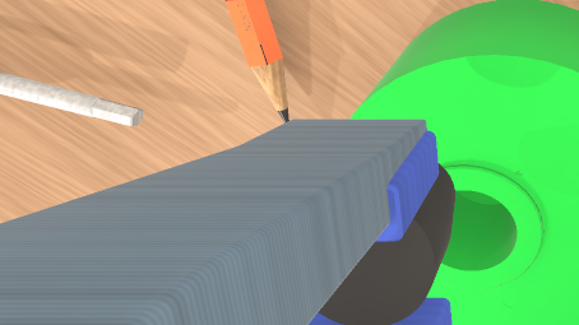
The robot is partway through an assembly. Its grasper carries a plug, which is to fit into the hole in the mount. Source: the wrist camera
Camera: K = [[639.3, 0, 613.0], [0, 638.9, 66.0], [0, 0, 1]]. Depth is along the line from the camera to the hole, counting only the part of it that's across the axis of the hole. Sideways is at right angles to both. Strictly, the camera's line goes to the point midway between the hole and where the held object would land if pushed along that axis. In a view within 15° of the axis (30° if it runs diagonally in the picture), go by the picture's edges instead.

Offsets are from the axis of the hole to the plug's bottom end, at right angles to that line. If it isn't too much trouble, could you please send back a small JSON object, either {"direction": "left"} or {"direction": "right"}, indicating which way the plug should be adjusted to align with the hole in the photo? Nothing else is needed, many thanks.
{"direction": "right"}

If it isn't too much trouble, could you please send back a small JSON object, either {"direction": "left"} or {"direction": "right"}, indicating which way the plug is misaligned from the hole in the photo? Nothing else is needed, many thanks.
{"direction": "left"}

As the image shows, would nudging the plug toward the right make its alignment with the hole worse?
No

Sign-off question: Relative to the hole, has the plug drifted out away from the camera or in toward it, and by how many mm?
In toward the camera, 15 mm

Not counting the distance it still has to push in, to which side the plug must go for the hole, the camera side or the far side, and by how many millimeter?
To the far side, 15 mm.

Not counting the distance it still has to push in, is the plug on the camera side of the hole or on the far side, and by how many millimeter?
On the camera side, 15 mm.

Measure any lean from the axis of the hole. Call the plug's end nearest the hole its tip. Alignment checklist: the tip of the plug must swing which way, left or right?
left

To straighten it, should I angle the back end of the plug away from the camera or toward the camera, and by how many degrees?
Away from the camera, 9 degrees

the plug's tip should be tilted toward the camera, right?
yes
